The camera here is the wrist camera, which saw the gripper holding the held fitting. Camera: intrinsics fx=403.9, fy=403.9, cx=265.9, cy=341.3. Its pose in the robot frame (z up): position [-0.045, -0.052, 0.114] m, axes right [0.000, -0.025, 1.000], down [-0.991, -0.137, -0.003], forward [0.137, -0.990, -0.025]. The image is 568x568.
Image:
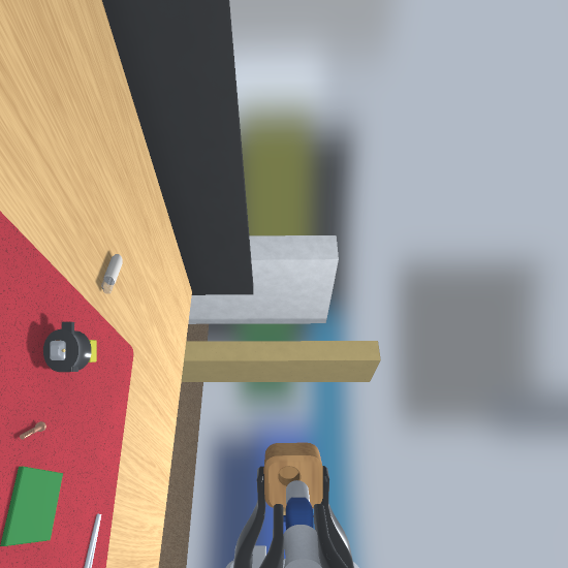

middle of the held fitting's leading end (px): x=297, y=489
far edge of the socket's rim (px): x=289, y=487
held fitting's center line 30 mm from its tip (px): x=301, y=543
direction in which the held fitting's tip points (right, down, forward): [0.03, -0.26, 0.96]
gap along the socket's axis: 1.10 cm
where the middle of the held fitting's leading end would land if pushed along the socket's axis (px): x=295, y=476
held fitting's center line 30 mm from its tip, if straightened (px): x=301, y=535

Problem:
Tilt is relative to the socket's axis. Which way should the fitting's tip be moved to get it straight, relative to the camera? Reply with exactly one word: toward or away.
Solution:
away

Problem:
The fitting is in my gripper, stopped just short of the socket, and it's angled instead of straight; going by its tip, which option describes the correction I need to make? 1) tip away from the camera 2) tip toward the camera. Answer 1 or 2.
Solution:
1

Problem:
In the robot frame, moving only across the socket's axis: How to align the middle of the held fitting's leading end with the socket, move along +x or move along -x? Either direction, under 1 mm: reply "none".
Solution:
none

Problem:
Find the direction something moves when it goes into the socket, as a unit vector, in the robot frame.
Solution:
[0.29, -0.96, 0.00]

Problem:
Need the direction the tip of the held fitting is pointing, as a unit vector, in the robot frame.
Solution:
[0.39, -0.92, 0.01]

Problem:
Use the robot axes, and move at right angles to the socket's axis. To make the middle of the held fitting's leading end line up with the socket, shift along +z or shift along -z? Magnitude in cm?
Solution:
-z, 0.31 cm
